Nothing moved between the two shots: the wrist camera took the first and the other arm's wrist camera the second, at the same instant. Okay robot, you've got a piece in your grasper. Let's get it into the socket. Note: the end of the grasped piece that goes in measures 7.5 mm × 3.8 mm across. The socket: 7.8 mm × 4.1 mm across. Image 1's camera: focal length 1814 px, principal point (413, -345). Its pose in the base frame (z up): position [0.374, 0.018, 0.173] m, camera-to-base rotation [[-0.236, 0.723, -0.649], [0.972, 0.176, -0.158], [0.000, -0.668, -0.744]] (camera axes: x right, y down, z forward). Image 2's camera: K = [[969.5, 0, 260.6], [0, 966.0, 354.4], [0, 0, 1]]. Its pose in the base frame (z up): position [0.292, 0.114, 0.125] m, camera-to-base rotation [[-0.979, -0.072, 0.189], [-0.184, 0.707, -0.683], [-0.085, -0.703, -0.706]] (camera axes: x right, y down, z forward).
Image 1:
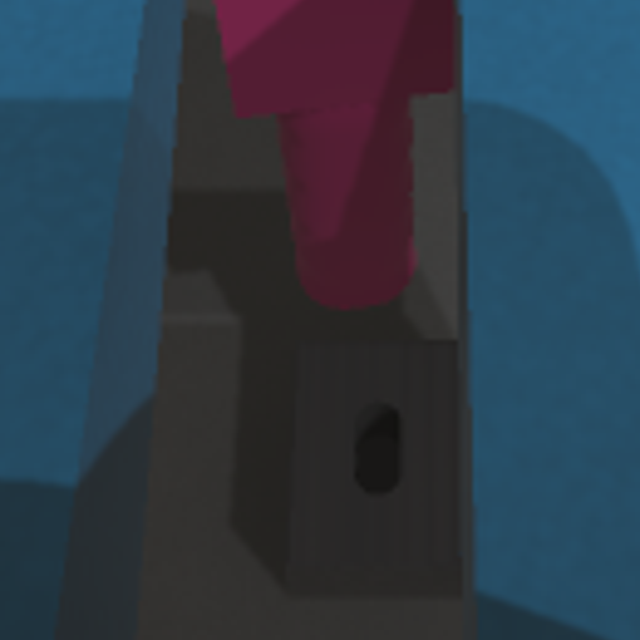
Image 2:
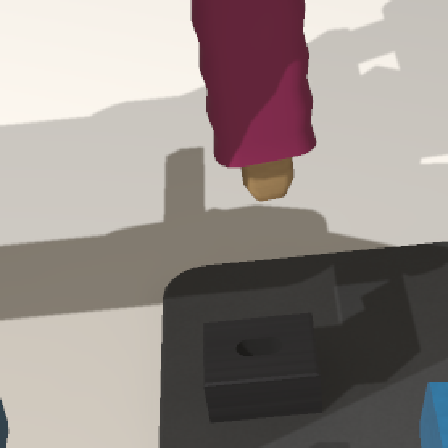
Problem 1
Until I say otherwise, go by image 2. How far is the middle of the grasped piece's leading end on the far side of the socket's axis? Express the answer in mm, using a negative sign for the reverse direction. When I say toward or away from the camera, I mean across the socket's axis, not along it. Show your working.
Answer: Image 2: tip at (270, 194), socket at (259, 346)
Image 1: tip at (353, 255), socket at (378, 448)
Let g be the gap along the axis, d the offset away from image 2's camera, and s the offset to the right in image 2
s ≈ 4.3 mm
In image 2 it looks 21.9 mm out along the axis: 0.71 g + 0.7 d - 0.01 s = 21.9
In image 1 it looks -1.2 mm across the axis (right is positive): -1.0 d + 0.04 s = -1.2
Solving: g = 29.6 mm, d = 1.4 mm
Answer: +1.4
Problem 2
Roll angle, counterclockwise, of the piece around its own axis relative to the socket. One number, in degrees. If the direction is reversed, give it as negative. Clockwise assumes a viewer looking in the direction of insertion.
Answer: +8
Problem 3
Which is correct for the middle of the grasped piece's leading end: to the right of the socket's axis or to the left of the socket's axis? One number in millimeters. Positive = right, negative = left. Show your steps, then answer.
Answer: Tip at (270, 194), socket at (259, 346)
Gap along the axis ≈ 29.3 mm
Pushed straight in, it lands at (284, 338)
Its miss has a component of 25.9 px right
Scale that way ≈ 6.01 px/mm
Offset = 25.9 / 6.01 = 4.3 mm
Answer: +4.3
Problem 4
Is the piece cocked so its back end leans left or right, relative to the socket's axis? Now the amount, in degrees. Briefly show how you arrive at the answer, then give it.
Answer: Tip at (270, 194)
20 mm back along its center line: (255, 69)
If it were straight, that would be at (258, 70)
The difference has a component of 3.8 px left
At about 7.63 px/mm, that's 3.8 / 7.63 = 0.5 mm
Its back end leans asin(0.5 / 20) = 1° that way, so its tip points right
Answer: 1° left
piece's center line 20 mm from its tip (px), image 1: (344, 135)
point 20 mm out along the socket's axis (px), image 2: (247, 253)
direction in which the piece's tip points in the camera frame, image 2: [0.11, 0.71, 0.70]
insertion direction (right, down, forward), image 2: [0.08, 0.70, 0.71]
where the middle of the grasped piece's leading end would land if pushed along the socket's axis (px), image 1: (362, 397)
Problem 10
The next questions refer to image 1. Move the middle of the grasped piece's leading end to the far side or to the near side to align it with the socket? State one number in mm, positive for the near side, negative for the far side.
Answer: +4.4
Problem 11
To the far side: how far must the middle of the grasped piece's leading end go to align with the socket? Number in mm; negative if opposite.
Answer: -4.4
